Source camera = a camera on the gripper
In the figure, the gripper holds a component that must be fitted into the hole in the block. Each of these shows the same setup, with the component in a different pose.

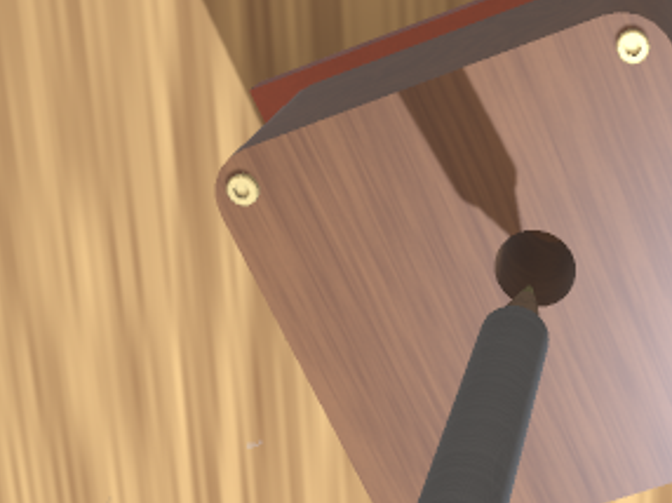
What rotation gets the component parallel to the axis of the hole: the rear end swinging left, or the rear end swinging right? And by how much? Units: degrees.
0°
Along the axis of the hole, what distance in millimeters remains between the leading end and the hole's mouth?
8 mm

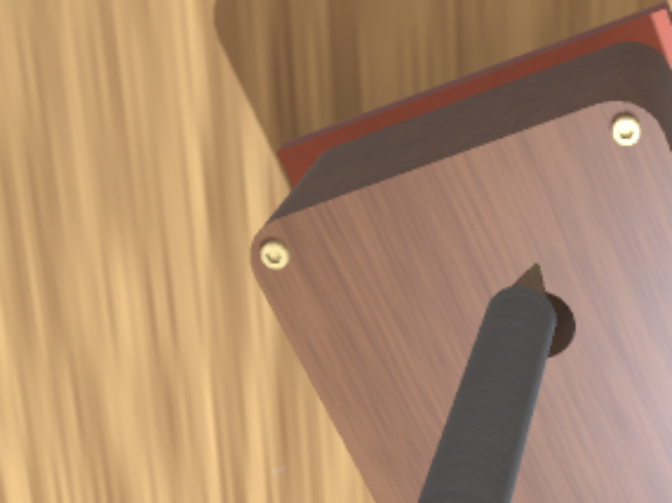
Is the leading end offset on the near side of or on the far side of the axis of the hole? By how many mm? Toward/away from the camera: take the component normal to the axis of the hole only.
Near side, 21 mm
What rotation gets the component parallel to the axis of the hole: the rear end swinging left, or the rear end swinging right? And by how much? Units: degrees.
0°
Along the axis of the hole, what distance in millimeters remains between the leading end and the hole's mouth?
26 mm

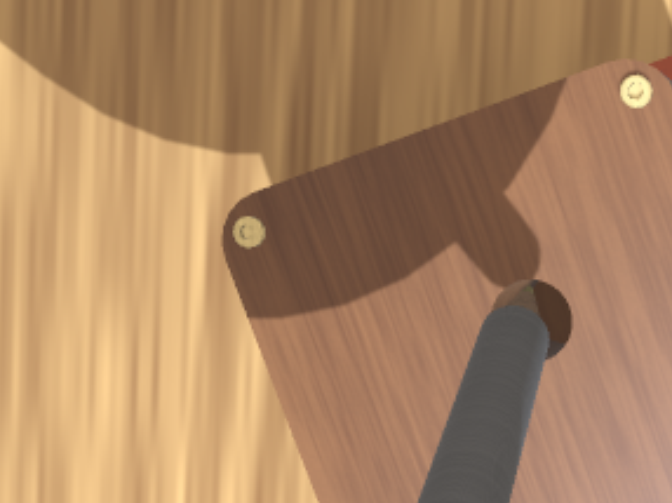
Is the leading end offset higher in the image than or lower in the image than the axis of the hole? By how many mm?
Higher, 5 mm
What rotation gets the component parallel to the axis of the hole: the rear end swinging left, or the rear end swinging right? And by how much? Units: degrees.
Left, 4°
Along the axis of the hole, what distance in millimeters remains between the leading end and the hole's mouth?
Can't tell exactly from nearly end-on: roughly 0 to 10 mm. A look from the side would settle it.
